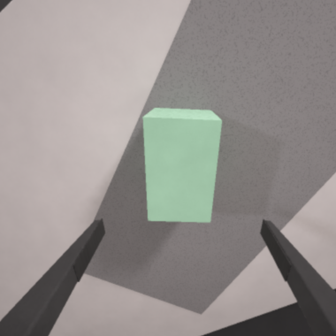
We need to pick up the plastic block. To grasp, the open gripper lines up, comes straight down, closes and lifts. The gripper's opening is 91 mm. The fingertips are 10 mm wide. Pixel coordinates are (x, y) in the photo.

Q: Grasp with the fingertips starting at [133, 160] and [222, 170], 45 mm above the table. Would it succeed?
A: Yes.
